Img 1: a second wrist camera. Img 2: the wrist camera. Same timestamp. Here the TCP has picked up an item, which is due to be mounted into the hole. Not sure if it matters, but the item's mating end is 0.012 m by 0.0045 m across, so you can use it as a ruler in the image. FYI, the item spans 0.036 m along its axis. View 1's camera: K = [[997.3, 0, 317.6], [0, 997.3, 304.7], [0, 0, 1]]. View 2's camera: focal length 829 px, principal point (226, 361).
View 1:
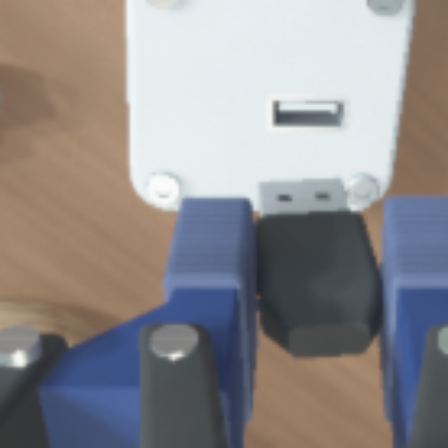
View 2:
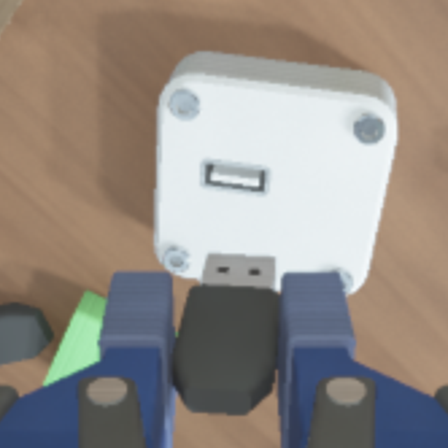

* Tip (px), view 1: (299, 192)
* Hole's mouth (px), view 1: (308, 113)
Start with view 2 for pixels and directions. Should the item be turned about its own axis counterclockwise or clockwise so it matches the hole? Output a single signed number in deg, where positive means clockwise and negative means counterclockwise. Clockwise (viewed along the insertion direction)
+4.8
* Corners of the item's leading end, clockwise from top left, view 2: (206, 251), (277, 255), (276, 277), (207, 274)
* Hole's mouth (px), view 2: (235, 177)
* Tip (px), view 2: (241, 264)
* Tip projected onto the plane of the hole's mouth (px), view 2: (260, 185)
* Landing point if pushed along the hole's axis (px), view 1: (278, 107)
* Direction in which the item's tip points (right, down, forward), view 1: [-0.11, -0.56, 0.82]
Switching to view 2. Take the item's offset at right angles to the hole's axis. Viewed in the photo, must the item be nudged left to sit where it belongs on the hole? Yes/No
Yes
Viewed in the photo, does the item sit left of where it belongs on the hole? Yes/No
No
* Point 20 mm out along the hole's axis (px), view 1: (324, 165)
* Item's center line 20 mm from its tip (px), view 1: (314, 266)
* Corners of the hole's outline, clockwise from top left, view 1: (273, 99), (345, 101), (342, 127), (271, 125)
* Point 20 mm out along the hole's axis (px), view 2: (221, 225)
